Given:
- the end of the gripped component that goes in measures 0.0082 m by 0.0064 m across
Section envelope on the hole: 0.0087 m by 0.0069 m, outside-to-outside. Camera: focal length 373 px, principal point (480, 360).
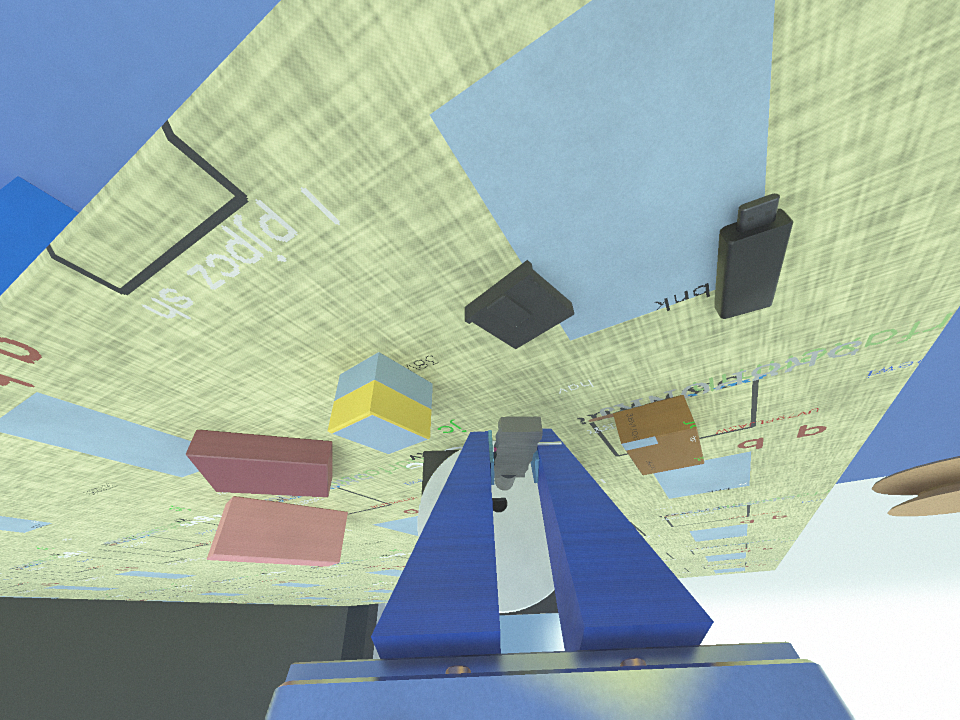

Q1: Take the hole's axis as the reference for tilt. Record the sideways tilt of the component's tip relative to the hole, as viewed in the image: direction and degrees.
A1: Left, 3°
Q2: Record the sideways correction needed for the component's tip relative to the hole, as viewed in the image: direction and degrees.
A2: Right, 3°
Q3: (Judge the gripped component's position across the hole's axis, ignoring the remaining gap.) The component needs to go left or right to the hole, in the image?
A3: Left
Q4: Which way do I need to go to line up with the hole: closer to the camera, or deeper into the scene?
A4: Closer to the camera.
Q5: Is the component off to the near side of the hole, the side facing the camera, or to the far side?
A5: far
